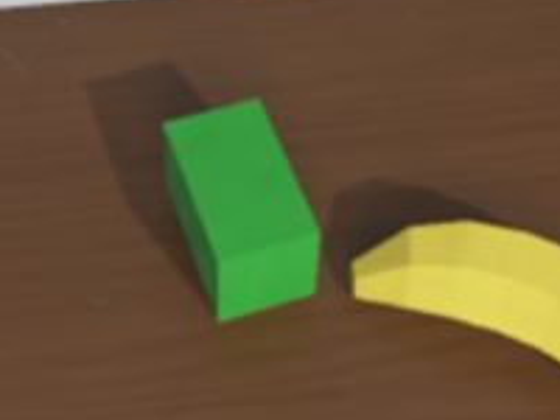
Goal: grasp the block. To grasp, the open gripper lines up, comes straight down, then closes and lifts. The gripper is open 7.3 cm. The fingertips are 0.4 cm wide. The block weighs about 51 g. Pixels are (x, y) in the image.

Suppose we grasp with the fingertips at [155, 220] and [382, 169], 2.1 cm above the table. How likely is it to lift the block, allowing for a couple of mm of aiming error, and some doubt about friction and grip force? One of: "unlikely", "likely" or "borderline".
likely
